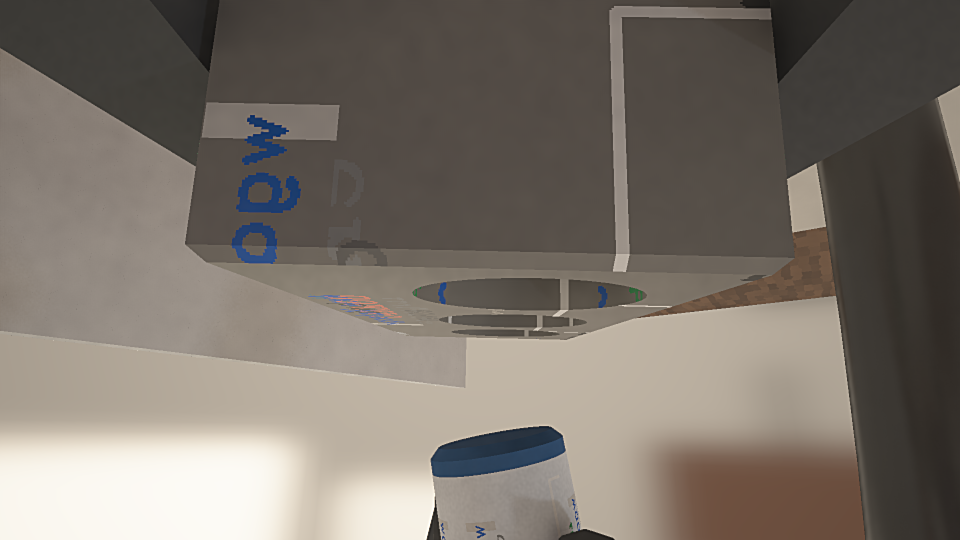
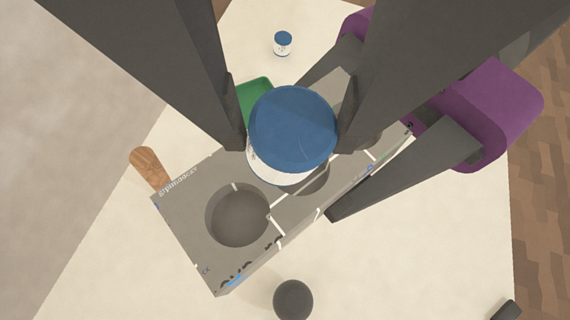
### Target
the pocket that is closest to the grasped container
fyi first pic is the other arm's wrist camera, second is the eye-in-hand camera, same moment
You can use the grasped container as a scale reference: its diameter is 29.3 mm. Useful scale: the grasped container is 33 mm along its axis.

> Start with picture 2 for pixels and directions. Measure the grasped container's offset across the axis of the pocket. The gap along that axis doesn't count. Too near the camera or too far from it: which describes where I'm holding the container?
Too near the camera.
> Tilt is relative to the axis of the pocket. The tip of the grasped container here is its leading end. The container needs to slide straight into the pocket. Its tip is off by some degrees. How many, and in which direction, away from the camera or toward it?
7 degrees, away from the camera.
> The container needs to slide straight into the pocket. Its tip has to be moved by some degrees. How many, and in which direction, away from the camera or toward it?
7 degrees, toward the camera.
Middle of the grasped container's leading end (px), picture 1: x=495, y=437
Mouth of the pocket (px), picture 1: x=512, y=321
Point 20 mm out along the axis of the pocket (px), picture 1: x=511, y=420
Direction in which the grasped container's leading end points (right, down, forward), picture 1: [-0.17, -0.96, 0.23]
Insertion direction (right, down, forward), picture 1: [0.02, -0.98, 0.19]
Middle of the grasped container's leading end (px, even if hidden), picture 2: x=280, y=153
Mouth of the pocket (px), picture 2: x=299, y=166
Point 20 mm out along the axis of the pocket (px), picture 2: x=301, y=150
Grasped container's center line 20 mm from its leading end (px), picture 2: x=288, y=137
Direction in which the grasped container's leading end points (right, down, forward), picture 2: [-0.16, 0.26, 0.95]
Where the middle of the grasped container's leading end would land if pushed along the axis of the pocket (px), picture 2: x=281, y=172
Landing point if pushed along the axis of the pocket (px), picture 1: x=497, y=325
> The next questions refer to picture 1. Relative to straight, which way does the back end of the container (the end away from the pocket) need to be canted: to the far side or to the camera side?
Far side
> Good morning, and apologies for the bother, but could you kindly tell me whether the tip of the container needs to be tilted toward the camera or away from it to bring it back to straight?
Toward
